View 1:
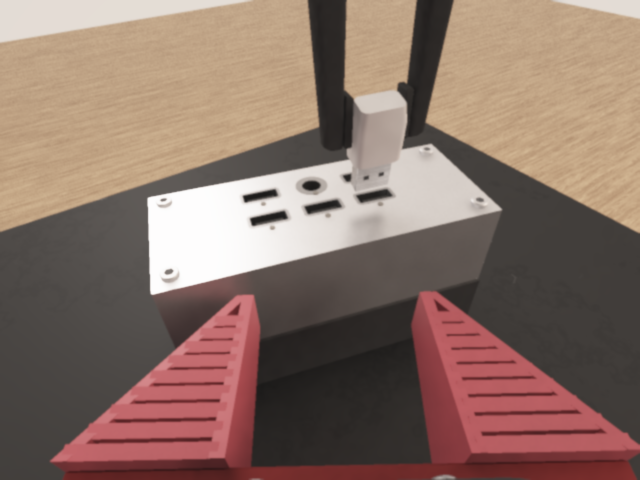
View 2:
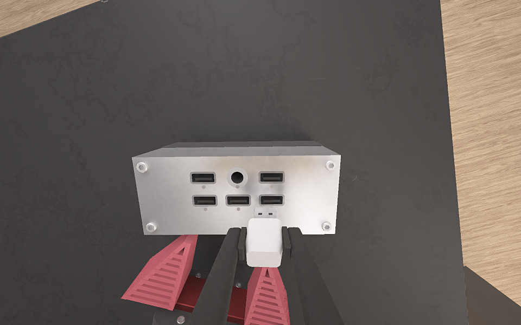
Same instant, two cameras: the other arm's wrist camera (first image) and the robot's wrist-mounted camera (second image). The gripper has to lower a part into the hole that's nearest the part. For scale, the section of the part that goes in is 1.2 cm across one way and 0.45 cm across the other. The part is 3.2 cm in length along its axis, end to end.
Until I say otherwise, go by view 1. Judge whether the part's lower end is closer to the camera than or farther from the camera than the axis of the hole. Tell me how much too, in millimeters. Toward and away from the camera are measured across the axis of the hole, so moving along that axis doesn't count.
closer, 4.1 mm
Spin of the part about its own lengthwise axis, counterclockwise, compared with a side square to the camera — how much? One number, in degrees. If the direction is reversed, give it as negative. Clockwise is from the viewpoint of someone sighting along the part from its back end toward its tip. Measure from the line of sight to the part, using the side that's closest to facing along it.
+28
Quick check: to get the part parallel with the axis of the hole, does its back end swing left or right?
left
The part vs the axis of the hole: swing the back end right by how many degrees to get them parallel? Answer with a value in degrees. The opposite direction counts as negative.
-2
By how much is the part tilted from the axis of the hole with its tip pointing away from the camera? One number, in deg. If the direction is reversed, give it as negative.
+10
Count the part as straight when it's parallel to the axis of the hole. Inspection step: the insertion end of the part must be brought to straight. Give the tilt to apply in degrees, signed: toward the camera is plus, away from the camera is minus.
10°
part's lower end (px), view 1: [369, 184]
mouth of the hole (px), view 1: [374, 195]
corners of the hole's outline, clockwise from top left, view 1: [355, 195], [387, 188], [393, 196], [360, 203]
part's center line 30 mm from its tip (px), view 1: [379, 107]
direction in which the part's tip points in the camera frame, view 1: [0.00, 0.61, 0.79]
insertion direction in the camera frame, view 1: [0.02, 0.74, 0.67]
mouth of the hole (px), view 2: [271, 200]
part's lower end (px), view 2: [265, 210]
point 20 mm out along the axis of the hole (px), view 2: [273, 217]
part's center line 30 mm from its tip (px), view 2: [263, 255]
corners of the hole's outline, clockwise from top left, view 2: [260, 196], [282, 195], [282, 204], [260, 204]
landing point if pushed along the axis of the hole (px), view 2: [265, 204]
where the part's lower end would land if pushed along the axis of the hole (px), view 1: [368, 202]
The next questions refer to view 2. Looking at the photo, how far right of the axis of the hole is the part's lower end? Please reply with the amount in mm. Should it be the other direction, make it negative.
-3.7
